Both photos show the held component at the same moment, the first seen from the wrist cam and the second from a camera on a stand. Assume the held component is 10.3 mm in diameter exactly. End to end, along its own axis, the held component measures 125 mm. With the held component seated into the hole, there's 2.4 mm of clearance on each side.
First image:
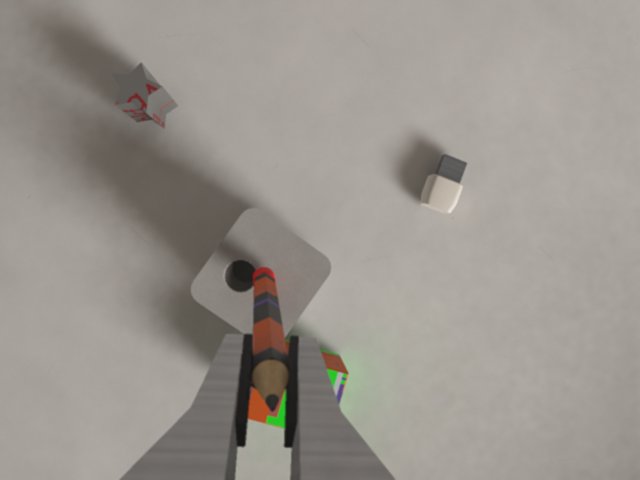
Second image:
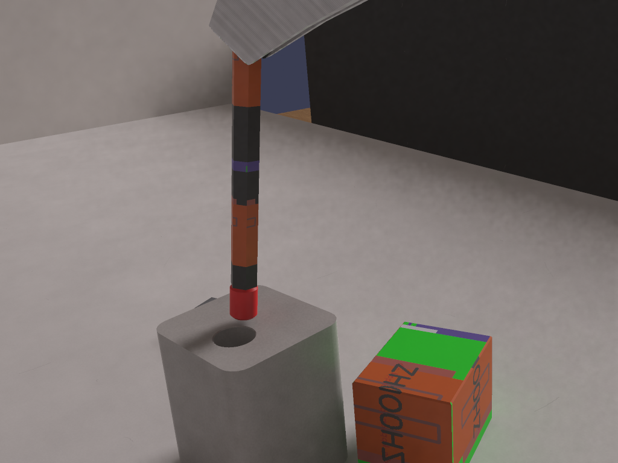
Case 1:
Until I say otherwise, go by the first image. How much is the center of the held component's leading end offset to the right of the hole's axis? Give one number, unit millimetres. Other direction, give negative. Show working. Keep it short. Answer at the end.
Leading end at (263, 277), hole at (240, 275)
Gap along the axis ≈ 2.6 mm
Pushed straight in, it lands at (264, 276)
Its miss has a component of 23.5 px to the right
Scale that way ≈ 2.12 px/mm
Offset = 23.5 / 2.12 = 11.1 mm
Final answer: 11.1

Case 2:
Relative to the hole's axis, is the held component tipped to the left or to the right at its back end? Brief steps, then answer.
Leading end at (263, 277)
50 mm back along its center line: (265, 307)
If it were straight, that would be at (259, 291)
The difference has a component of 6.0 px to the right
At about 2.75 px/mm, that's 6.0 / 2.75 = 2.2 mm
Its back end leans asin(2.2 / 50) = 3° that way, so its leading end points to the left
Final answer: right

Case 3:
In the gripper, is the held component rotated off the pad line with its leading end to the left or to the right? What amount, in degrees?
left, 3 deg

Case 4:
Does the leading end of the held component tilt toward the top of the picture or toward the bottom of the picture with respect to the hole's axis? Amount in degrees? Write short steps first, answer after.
Leading end at (263, 277)
50 mm back along its center line: (265, 307)
If it were straight, that would be at (259, 291)
The difference has a component of 16.4 px toward the bottom of the picture
At about 2.72 px/mm, that's 16.4 / 2.72 = 6.0 mm
Its back end leans asin(6.0 / 50) = 7° that way, so its leading end points toward the top of the picture
Final answer: up, 7 deg
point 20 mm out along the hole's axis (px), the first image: (236, 280)
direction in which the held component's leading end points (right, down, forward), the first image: [-0.13, -0.14, 0.98]
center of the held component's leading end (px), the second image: (243, 315)
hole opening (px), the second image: (234, 336)
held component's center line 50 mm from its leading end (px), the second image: (245, 185)
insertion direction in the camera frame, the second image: [0.09, 0.94, 0.34]
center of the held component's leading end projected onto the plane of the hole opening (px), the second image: (244, 321)

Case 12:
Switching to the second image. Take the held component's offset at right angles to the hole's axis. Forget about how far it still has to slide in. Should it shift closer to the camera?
Yes
